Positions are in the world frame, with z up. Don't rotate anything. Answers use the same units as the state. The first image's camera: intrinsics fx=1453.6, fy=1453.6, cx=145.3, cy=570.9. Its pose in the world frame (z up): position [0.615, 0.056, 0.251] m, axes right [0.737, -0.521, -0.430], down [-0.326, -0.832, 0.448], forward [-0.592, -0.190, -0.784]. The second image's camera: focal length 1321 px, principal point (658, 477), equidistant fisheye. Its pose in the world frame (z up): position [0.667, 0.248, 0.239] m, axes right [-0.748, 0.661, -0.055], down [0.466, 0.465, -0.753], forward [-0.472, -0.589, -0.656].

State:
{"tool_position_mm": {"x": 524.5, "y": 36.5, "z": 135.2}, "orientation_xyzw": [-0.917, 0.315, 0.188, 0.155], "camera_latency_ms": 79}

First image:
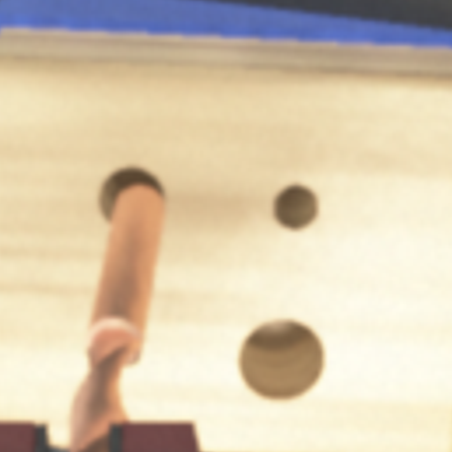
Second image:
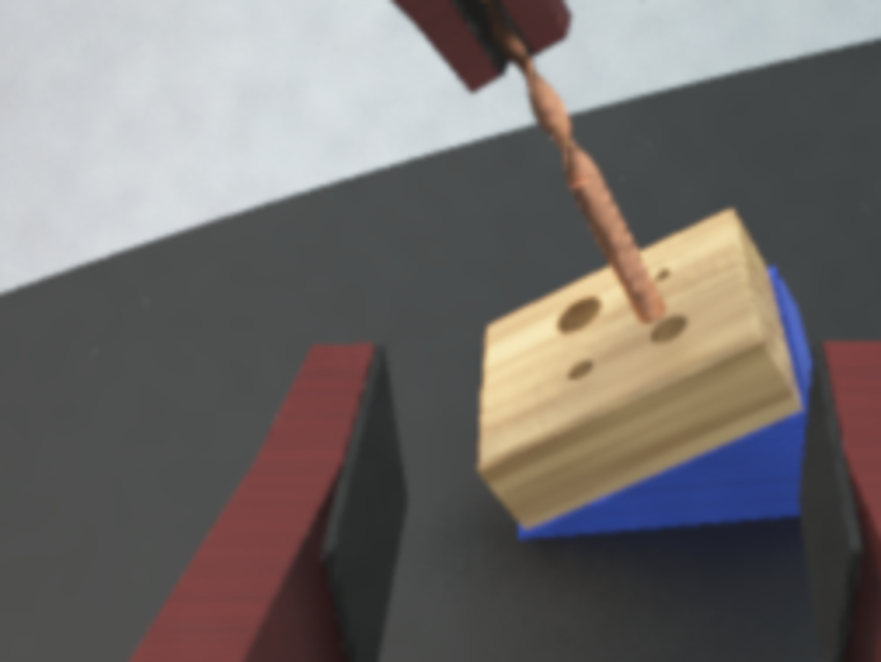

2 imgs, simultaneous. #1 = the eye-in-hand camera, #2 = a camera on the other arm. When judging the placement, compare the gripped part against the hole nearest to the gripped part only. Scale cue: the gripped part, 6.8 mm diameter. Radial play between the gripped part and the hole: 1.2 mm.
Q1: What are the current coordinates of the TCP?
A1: {"x": 524.5, "y": 36.5, "z": 135.2}
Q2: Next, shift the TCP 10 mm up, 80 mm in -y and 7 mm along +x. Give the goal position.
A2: {"x": 531.5, "y": -43.5, "z": 145.2}
